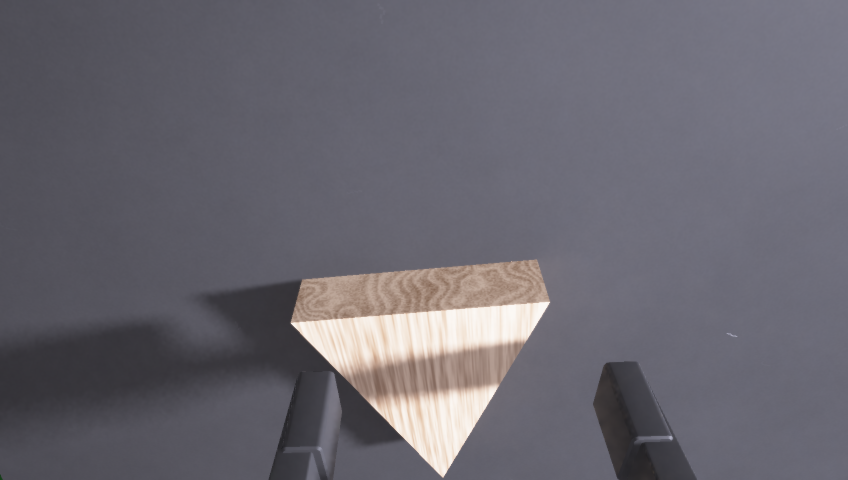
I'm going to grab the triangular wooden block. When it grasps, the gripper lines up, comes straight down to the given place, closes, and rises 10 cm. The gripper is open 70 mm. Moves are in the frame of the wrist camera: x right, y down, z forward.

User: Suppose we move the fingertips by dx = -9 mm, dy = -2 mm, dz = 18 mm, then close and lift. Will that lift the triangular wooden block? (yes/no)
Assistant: yes

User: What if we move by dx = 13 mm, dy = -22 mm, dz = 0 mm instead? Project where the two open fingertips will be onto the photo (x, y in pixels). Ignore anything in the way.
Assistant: (385, 310) and (644, 302)

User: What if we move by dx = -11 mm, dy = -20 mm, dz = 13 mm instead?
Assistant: (308, 311) and (545, 304)
